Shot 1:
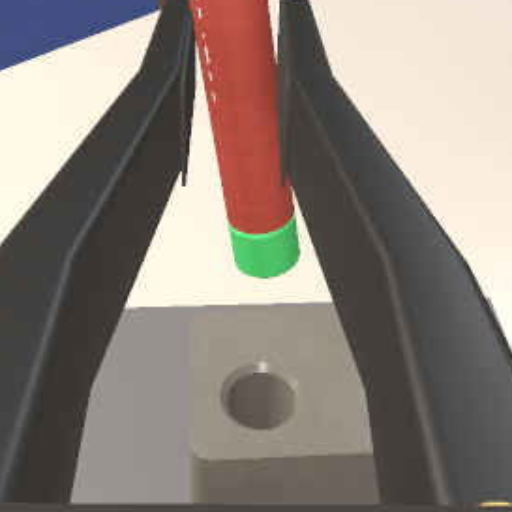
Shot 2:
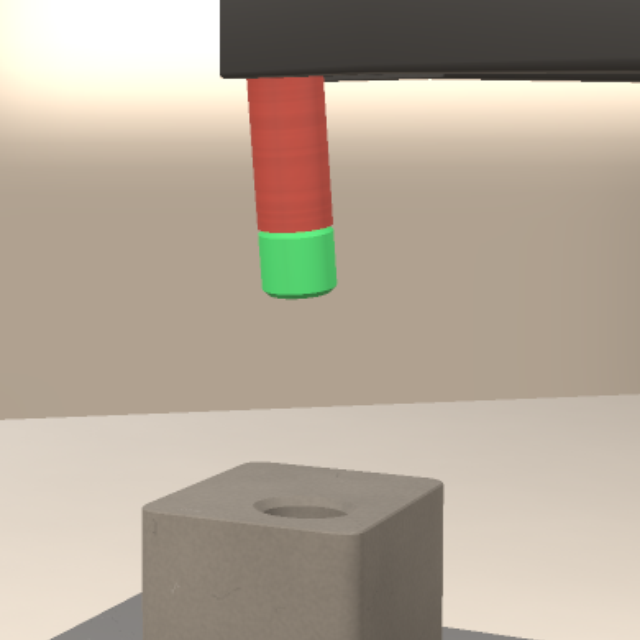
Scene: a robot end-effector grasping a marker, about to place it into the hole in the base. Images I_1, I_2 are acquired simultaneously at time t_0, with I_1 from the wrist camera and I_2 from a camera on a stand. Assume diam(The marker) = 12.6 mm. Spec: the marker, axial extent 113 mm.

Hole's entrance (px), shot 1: x=261, y=395
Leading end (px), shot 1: x=267, y=258
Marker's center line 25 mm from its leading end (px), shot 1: x=251, y=151
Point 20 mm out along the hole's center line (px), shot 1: x=264, y=326
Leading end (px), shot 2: x=299, y=291
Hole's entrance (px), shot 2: x=305, y=506
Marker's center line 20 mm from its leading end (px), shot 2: x=291, y=174
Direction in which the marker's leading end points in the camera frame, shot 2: [0.09, 0.98, 0.18]
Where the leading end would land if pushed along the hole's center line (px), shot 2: x=299, y=506
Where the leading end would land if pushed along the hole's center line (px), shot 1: x=261, y=391
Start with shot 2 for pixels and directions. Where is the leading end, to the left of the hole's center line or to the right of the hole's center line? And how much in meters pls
0.0010 m left
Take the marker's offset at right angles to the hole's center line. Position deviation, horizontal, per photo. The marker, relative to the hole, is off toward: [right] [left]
Left
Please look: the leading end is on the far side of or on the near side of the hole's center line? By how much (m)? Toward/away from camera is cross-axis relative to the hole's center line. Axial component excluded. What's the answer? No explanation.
0.0004 m to the far side
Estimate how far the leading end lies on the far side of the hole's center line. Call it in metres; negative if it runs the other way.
0.0004
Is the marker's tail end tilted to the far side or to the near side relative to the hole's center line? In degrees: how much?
8 degrees to the near side
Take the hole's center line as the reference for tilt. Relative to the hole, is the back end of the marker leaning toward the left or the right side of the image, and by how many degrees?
Toward the left side, 4 degrees
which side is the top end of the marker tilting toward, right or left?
left
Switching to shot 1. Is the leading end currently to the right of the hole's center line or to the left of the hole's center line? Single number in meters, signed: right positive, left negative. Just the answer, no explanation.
-0.0001
